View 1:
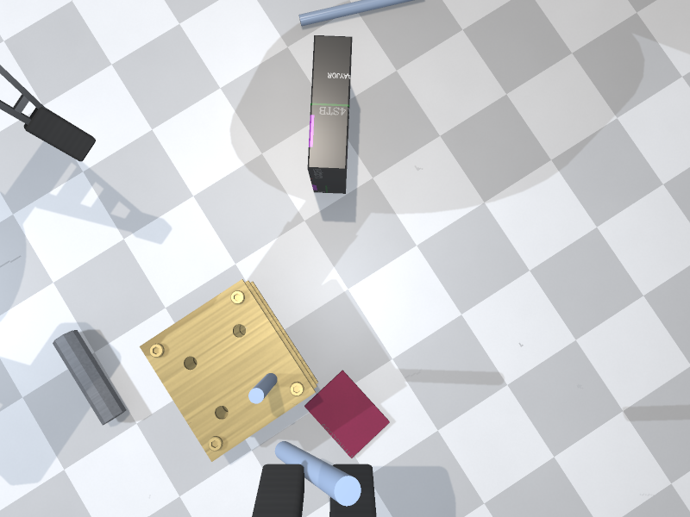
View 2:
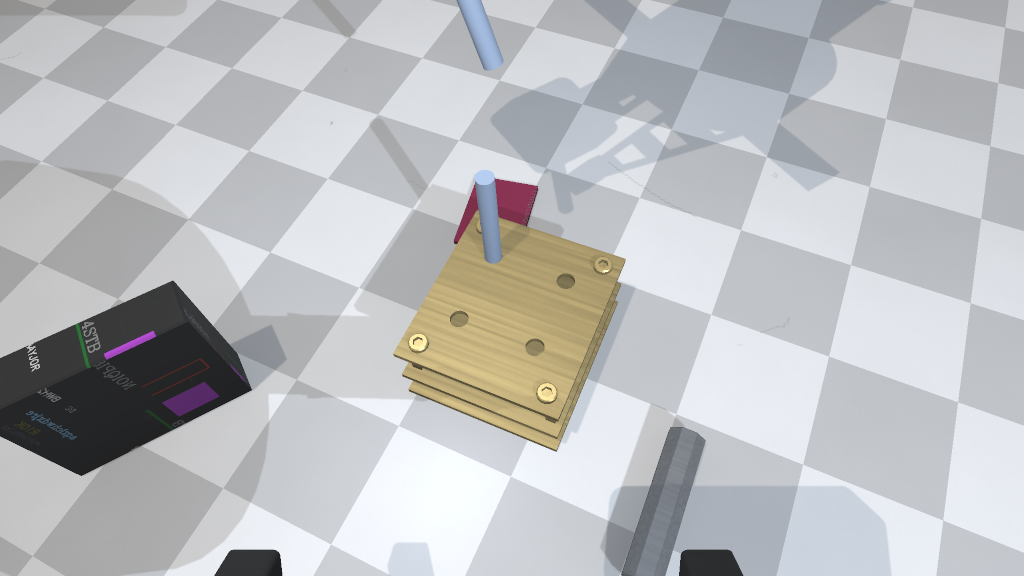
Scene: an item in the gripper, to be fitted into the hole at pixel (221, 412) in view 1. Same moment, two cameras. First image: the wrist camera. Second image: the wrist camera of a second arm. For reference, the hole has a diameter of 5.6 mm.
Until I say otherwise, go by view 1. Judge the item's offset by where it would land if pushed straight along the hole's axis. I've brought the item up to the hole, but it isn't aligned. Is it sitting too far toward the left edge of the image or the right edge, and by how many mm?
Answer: The right edge, 32 mm
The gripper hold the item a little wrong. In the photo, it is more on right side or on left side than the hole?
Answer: Right side
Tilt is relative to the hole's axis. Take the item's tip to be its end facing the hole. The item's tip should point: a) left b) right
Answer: b
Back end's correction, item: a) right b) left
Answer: b
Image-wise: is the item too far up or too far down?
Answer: Too far up
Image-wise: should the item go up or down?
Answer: Down
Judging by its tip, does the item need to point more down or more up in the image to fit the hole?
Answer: up
